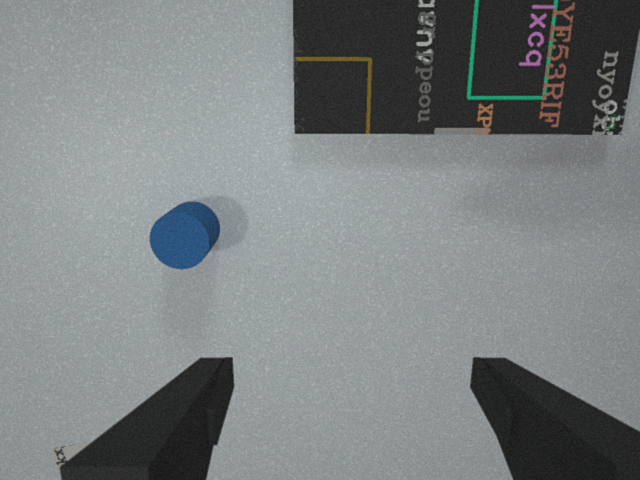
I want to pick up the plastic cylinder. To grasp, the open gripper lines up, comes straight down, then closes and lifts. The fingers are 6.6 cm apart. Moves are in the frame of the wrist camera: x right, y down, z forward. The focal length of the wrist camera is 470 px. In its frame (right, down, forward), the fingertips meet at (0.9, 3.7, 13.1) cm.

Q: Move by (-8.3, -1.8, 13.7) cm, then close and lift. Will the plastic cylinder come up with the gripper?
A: No.
